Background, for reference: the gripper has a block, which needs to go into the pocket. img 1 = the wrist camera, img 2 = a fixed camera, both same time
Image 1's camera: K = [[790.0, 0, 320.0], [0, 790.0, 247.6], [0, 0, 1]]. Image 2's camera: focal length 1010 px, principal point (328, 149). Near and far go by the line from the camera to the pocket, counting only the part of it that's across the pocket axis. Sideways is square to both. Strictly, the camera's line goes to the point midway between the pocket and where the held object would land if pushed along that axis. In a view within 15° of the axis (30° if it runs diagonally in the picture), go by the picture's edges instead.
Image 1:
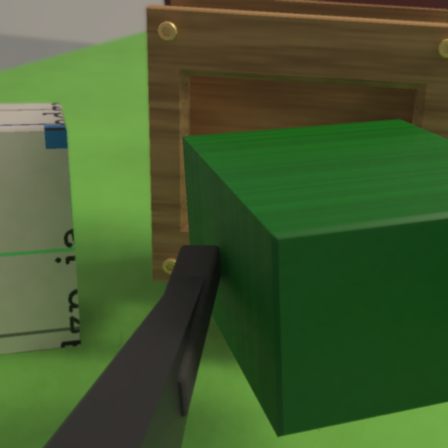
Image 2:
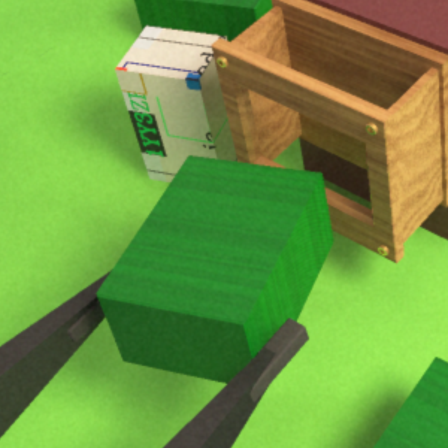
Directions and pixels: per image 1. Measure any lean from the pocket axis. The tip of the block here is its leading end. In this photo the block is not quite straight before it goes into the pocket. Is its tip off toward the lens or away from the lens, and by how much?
Away from the lens, 4.5°
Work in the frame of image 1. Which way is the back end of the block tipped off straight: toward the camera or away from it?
The back end is tipped toward the camera.
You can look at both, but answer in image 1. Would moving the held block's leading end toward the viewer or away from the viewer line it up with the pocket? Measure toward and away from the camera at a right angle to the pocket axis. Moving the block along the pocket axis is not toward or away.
Toward
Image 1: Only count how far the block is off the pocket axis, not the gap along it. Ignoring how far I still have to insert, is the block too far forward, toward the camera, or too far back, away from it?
It's too far back.
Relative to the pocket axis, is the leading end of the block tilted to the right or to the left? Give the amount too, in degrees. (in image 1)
Left, 19.1°
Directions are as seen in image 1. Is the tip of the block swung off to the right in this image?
No.
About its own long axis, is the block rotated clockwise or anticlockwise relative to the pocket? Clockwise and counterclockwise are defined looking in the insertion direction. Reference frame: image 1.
Anticlockwise
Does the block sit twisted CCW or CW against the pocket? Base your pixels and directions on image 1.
It sits twisted 3.5° CCW.
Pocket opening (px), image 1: (299, 160)
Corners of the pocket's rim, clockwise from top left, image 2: (237, 87), (361, 145), (369, 221), (253, 163)
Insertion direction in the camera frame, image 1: [0.00, -0.39, 0.92]
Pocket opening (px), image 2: (303, 154)
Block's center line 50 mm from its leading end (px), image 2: (208, 294)
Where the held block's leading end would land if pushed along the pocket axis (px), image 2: (303, 158)
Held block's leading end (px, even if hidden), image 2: (262, 197)
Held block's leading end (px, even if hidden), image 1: (296, 197)
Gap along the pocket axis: 0.0248 m
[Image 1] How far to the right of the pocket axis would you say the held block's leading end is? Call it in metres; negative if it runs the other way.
0.0000
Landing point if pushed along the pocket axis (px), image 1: (298, 167)
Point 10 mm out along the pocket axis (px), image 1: (298, 171)
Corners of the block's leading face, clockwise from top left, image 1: (185, 138), (395, 121), (392, 247), (194, 274)
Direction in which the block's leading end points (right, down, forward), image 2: [0.33, -0.63, 0.70]
